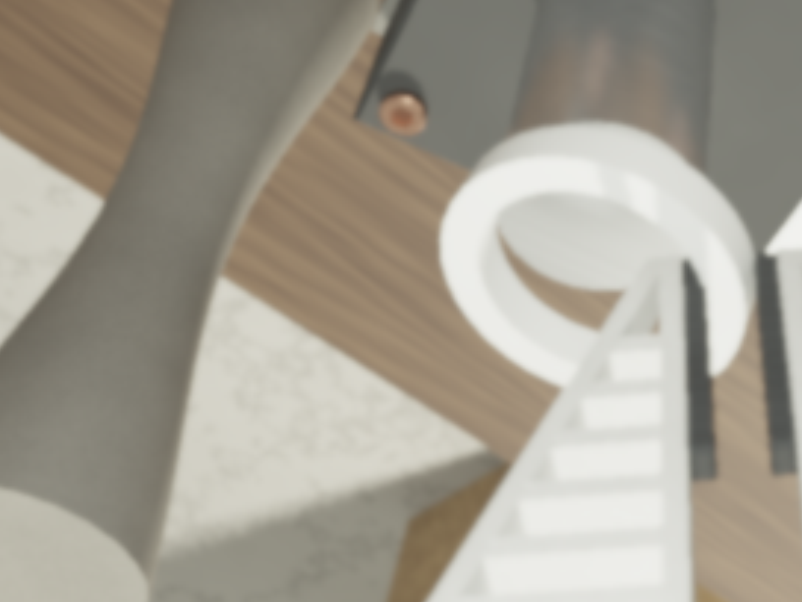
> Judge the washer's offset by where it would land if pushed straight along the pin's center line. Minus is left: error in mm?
1.4 mm

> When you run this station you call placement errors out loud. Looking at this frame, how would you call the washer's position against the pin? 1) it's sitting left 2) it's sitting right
2

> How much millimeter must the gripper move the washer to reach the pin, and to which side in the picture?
1.4 mm to the left

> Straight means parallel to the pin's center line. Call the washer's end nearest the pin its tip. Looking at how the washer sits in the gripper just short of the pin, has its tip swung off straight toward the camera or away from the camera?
Its tip has swung 4° toward the camera.

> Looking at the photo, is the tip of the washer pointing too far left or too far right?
It's pointing too far right.

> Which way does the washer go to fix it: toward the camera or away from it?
Away from the camera, 4.1 mm.
